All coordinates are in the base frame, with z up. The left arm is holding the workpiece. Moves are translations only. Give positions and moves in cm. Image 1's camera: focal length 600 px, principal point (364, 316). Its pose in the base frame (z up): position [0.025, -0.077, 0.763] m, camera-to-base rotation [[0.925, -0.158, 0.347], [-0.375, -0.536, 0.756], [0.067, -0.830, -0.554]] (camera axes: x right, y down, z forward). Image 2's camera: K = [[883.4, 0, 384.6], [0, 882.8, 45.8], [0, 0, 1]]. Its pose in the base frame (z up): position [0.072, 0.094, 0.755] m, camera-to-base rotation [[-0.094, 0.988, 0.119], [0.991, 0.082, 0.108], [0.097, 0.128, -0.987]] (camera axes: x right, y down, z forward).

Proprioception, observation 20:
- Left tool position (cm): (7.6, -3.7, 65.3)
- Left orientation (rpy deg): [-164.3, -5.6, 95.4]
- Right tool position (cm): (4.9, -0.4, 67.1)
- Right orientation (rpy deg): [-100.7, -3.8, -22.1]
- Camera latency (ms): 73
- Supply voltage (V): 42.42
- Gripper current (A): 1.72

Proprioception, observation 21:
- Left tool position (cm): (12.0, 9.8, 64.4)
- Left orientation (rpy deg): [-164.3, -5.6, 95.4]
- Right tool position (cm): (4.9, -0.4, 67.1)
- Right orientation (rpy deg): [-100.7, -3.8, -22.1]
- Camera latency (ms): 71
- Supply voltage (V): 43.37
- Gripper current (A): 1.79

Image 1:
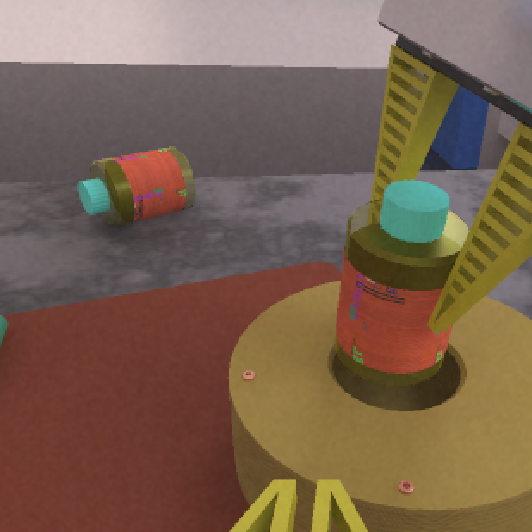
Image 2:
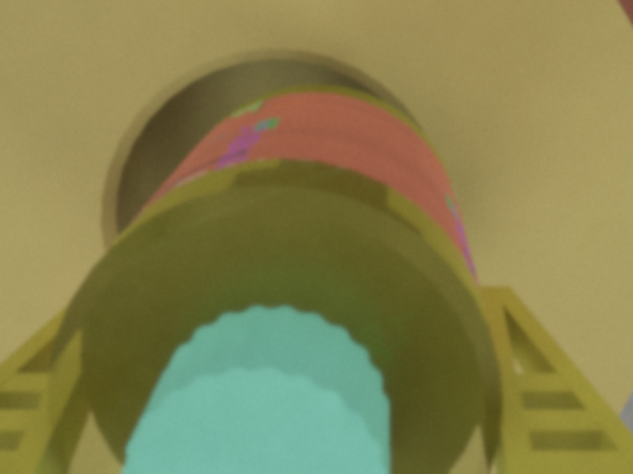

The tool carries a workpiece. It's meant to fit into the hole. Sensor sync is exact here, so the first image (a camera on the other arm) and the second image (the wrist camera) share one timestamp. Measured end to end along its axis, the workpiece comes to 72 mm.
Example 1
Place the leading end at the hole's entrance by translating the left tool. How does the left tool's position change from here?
(0.1, -0.7, -0.2)
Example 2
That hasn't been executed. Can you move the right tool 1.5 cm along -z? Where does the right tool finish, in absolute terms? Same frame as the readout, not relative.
(4.9, -0.4, 65.6)
